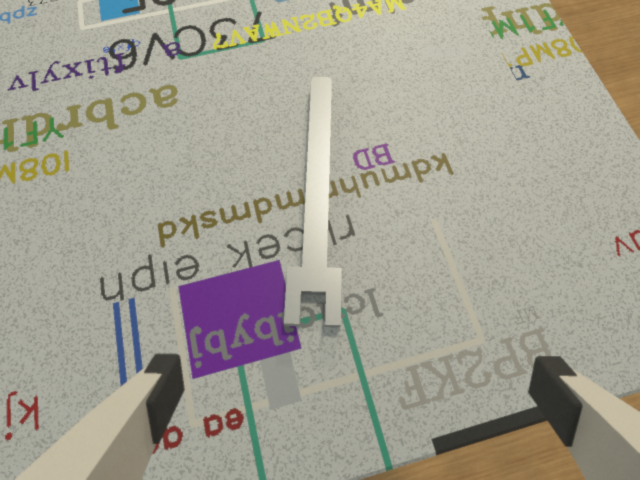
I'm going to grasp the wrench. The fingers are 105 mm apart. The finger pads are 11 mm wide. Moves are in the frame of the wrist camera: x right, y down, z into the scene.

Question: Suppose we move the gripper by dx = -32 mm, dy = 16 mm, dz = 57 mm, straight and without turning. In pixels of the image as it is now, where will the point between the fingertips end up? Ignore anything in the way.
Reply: [272, 367]

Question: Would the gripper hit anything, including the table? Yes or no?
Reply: No
